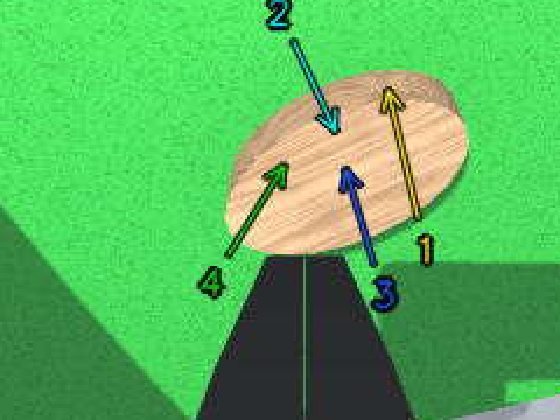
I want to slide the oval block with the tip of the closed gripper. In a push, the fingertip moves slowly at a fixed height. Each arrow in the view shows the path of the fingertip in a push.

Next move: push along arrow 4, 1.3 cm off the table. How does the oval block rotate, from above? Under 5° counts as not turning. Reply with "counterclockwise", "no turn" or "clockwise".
clockwise
